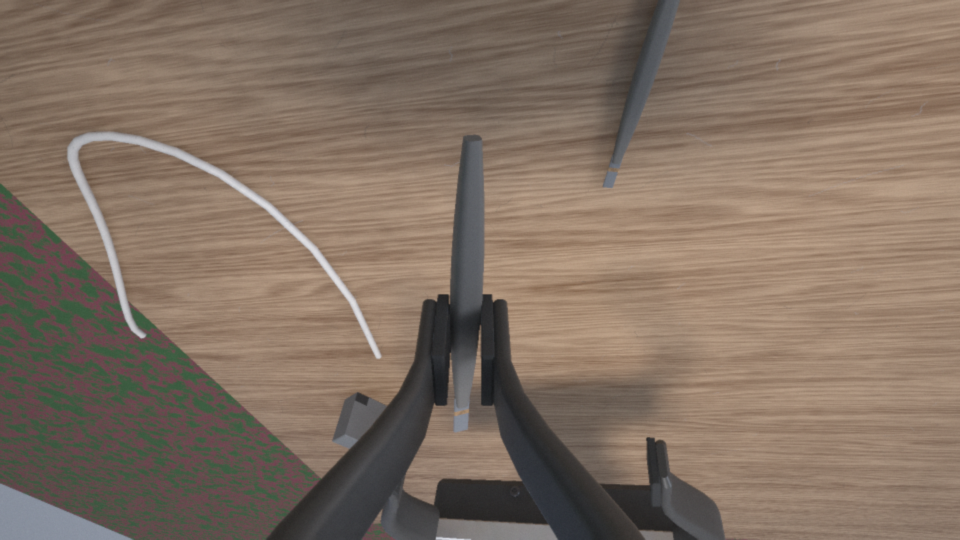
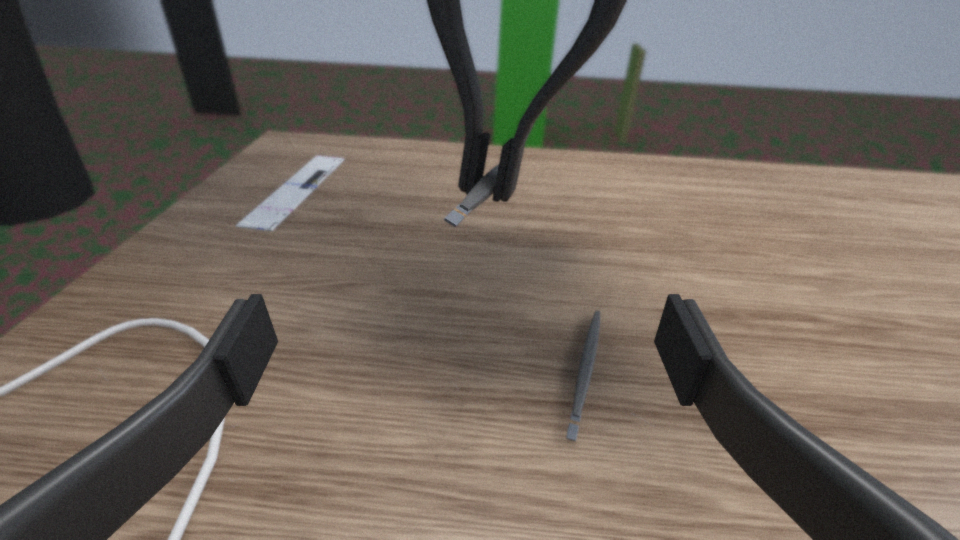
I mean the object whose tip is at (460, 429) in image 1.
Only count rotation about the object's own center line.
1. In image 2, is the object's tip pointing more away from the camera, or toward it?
toward
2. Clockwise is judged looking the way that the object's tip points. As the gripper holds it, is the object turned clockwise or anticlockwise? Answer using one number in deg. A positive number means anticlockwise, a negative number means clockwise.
18
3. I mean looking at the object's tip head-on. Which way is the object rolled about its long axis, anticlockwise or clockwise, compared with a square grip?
clockwise
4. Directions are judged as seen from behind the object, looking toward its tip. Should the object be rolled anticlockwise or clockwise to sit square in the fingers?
clockwise
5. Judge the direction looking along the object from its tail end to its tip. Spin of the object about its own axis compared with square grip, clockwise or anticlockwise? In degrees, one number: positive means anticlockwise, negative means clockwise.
18
